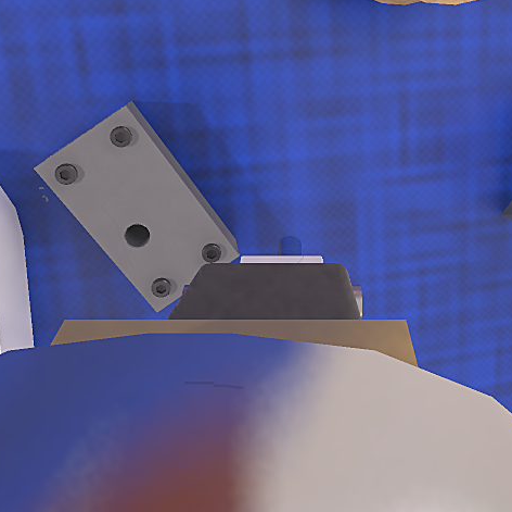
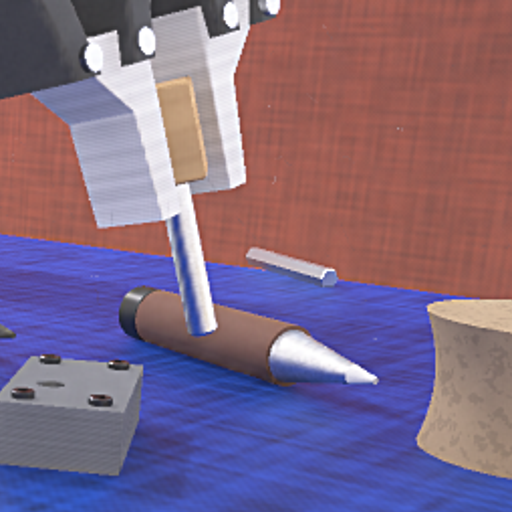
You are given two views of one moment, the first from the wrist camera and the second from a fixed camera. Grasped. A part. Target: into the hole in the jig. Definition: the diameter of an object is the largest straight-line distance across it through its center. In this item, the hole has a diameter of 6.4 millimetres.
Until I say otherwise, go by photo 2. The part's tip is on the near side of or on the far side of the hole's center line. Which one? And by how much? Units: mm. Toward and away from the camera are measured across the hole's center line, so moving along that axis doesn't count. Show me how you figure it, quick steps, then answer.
Photo 2: tip at x=203, y=333, hole at x=50, y=383
Photo 1: tip at x=290, y=243, hole at x=137, y=236
Let g be the gap along the axis, d the offset away from photo 2's camera, and s the offset to the right in photo 2
s ≈ 30.9 mm
In photo 2 it looks 11.7 mm out along the axis: 0.98 g + 0.22 d - 0.01 s = 11.7
In photo 1 it looks 35.4 mm across the axis (right is positive): -0.83 d + 0.55 s = 35.4
Solving: g = 17.2 mm, d = -22.2 mm
=> near side, 22.2 mm
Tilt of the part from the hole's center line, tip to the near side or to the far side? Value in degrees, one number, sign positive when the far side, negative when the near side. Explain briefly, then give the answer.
If it were straight, the part would be seen about 80° from end-on
It's seen about 76° from end-on
Its tail end leans 80 - 76 = 4° to the near side, so its tip points to the far side
=> 4
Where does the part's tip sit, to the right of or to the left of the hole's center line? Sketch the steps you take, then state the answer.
Tip at x=203, y=333, hole at x=50, y=383
Gap along the axis ≈ 17.2 mm
Pushed straight in, it lands at x=194, y=417
Its miss has a component of 145.9 px right
Scale that way ≈ 4.72 px/mm
Offset = 145.9 / 4.72 = 30.9 mm
=> right
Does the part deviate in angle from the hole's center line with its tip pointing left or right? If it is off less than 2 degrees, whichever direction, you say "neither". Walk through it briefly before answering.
Tip at x=203, y=333
20 mm back along its center line: x=183, y=234
If it were straight, that would be at x=213, y=231
The difference has a component of 29.5 px left
At about 5.21 px/mm, that's 29.5 / 5.21 = 5.7 mm
Its tail end leans asin(5.7 / 20) = 17° that way, so its tip points right
=> right
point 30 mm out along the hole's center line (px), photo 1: x=123, y=282
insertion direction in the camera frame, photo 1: [-0.19, -0.24, 0.95]
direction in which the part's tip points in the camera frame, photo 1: [0.00, -0.46, 0.89]
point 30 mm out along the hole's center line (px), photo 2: x=59, y=247
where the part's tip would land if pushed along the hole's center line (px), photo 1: x=279, y=222
